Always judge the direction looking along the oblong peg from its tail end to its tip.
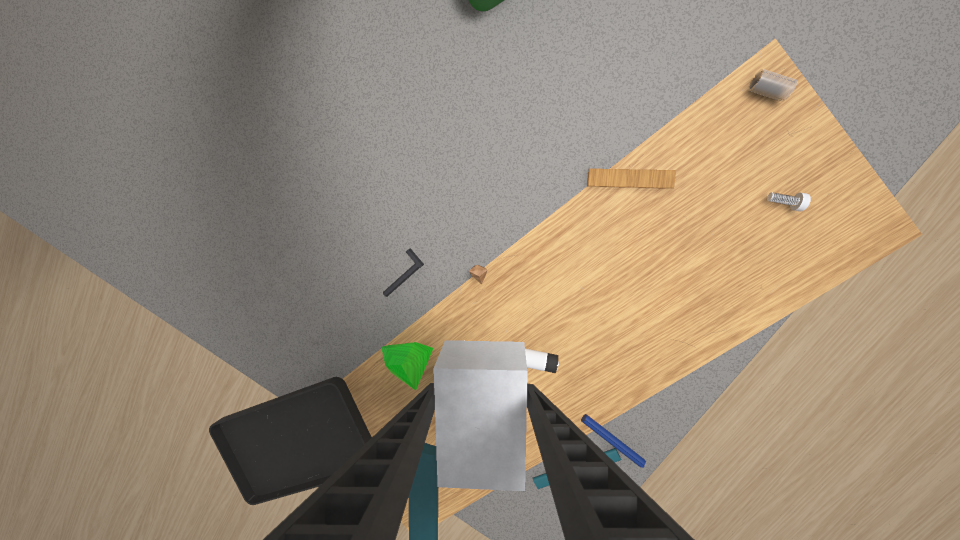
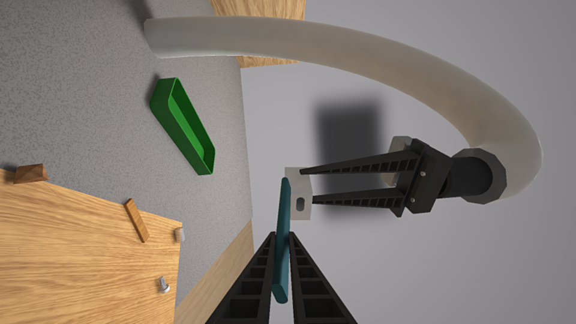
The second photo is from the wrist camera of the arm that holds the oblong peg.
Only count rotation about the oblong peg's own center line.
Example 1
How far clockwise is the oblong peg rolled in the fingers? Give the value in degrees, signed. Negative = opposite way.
-17
